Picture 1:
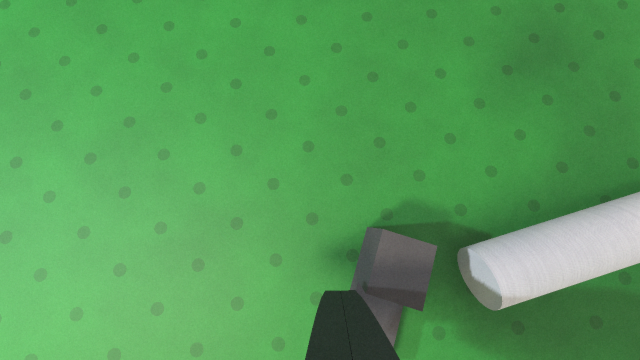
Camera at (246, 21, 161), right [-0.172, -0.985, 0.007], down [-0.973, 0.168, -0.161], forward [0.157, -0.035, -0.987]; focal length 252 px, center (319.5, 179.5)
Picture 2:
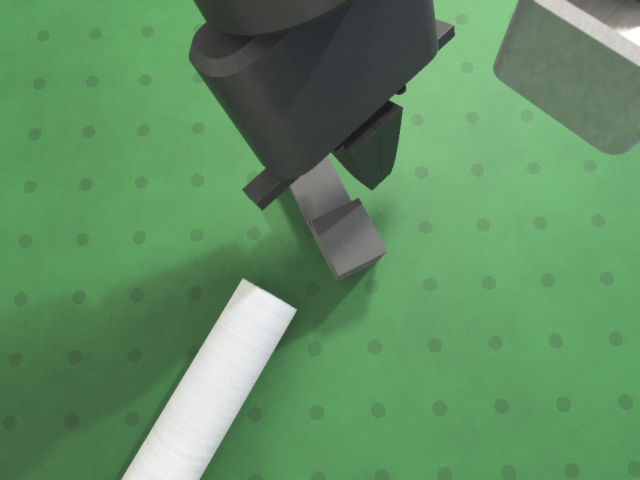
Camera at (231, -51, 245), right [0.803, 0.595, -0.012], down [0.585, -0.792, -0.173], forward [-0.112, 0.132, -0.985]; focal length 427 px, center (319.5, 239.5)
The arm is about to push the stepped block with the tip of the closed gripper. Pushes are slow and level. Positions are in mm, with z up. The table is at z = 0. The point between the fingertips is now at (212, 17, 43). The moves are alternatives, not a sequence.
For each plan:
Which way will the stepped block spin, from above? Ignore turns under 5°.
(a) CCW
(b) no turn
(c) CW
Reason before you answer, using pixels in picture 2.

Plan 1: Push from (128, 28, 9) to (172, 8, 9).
Center of mass: (335, 223)
Path: (264, 101) to (303, 169)
The line of the push goes through the center of mass.
That leaves almost no lever to turn it.
Answer: b

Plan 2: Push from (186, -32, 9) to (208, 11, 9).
Center of mass: (335, 223)
Path: (280, 238) to (357, 201)
Looking along the push, its line passes 7 mm left of the center of mass.
Pushing on the left turns it clockwise.
Answer: c

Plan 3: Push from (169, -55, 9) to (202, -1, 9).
Center of mass: (335, 223)
Path: (230, 252) to (336, 211)
Looking along the push, its line passes 7 mm left of the center of mass.
Pushing on the left turns it clockwise.
Answer: c

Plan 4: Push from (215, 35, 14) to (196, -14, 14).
Center of mass: (335, 223)
Path: (392, 173) to (313, 222)
Looking along the push, its line passes 7 mm right of the center of mass.
Pushing on the right turns it counterclockwise.
Answer: a

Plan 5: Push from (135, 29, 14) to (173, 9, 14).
Center of mass: (335, 223)
Path: (273, 103) to (306, 166)
The line of the push goes through the center of mass.
That leaves almost no lever to turn it.
Answer: b
